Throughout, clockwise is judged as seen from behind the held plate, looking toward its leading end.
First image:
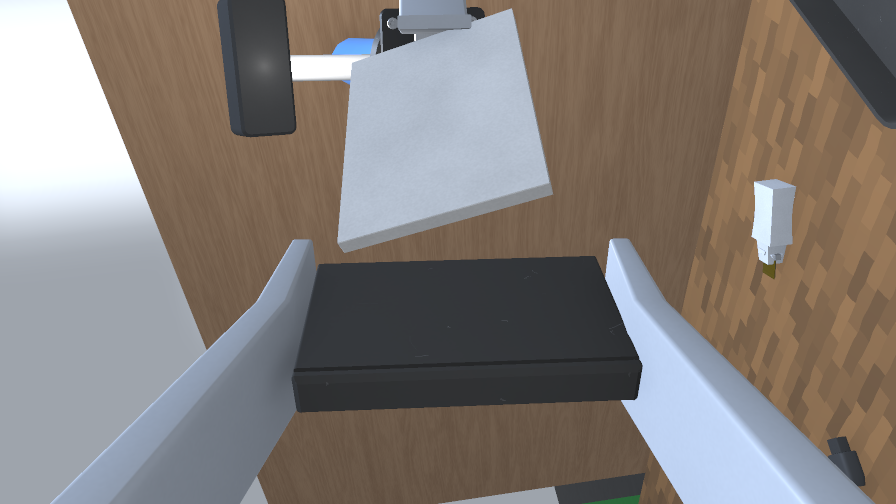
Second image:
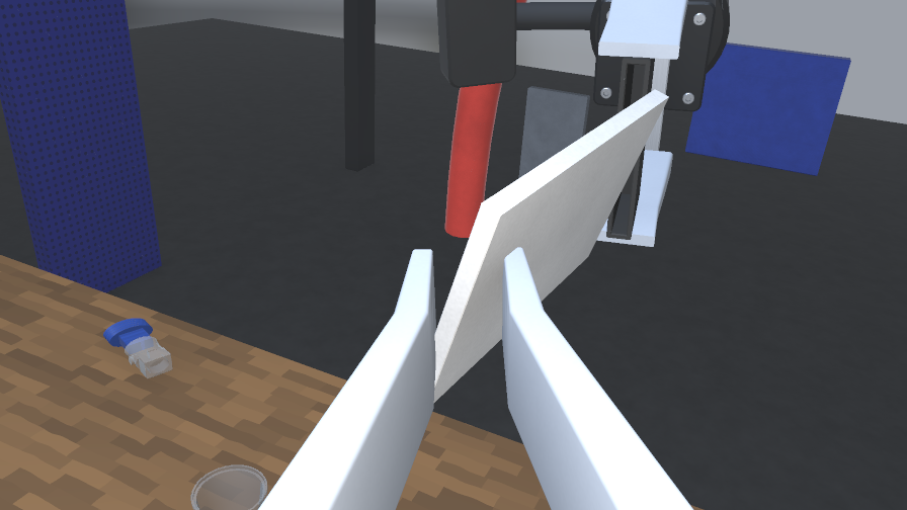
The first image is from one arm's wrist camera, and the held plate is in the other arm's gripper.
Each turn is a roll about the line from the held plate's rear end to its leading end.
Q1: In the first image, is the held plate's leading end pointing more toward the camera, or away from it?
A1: Toward

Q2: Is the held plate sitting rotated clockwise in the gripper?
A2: Yes
